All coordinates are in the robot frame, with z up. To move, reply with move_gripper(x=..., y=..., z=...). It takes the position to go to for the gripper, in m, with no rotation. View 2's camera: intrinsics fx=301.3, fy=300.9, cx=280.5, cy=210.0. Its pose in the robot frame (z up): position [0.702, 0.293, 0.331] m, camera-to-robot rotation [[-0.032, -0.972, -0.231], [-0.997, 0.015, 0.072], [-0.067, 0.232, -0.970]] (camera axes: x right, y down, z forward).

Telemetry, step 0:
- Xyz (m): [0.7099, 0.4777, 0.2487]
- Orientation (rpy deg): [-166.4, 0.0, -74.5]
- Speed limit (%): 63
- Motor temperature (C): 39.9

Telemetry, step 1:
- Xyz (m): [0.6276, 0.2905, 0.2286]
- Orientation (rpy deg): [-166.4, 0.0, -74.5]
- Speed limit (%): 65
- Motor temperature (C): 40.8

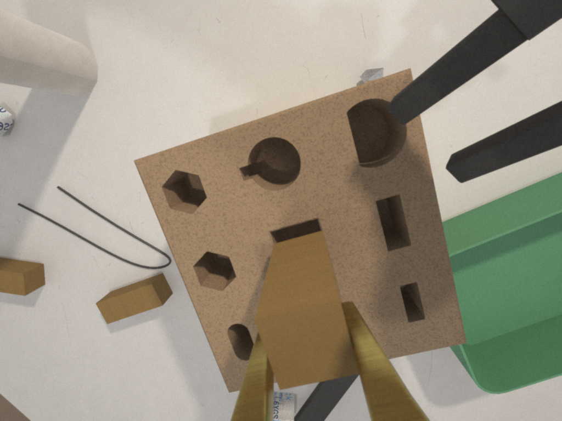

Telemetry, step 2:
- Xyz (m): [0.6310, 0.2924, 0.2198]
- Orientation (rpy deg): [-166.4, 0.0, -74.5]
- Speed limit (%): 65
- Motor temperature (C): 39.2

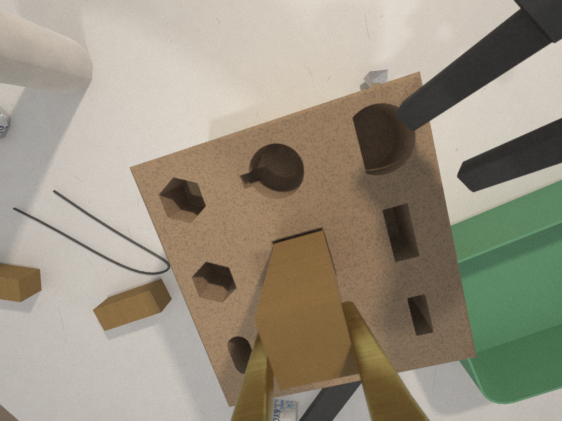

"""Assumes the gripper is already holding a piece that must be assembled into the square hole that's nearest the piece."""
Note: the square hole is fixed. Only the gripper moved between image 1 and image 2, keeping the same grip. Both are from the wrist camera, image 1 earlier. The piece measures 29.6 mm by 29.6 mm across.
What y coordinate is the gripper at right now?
0.2924
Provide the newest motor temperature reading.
39.2 C
